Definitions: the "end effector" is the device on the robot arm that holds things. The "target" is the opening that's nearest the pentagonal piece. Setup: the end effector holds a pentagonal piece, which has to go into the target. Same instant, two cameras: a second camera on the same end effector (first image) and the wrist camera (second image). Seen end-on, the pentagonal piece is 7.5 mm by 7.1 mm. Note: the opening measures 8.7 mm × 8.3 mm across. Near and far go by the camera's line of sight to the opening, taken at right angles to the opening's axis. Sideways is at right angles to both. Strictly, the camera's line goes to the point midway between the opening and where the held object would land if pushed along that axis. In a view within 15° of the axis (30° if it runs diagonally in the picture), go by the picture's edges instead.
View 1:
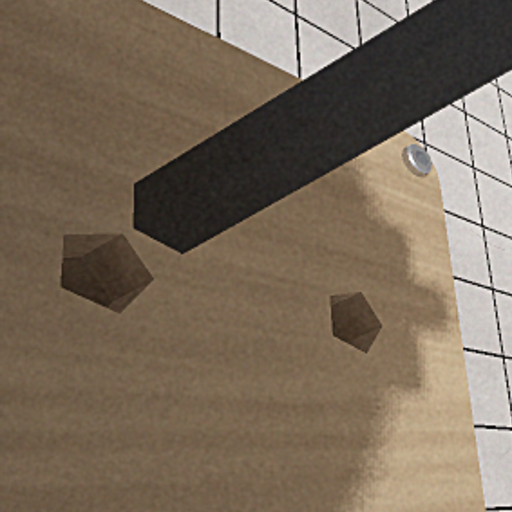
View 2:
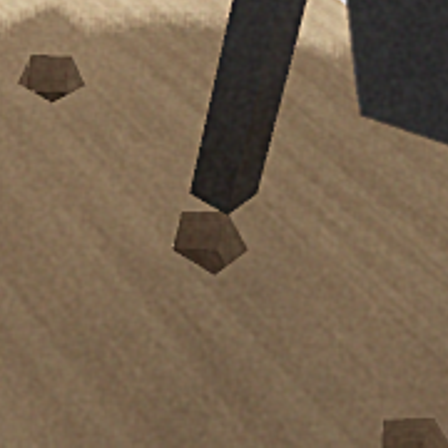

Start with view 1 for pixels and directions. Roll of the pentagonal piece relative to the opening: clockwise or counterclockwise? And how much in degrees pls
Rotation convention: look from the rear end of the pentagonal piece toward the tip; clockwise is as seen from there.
0°
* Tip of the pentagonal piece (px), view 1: (166, 217)
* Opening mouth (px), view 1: (105, 269)
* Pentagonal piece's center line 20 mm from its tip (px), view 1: (324, 124)
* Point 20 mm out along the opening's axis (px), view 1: (252, 187)
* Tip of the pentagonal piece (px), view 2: (221, 186)
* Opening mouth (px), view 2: (208, 239)
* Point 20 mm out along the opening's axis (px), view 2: (241, 107)
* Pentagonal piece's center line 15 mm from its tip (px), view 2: (245, 83)
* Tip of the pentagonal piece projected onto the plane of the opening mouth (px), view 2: (205, 249)
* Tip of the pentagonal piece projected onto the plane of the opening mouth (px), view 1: (97, 256)
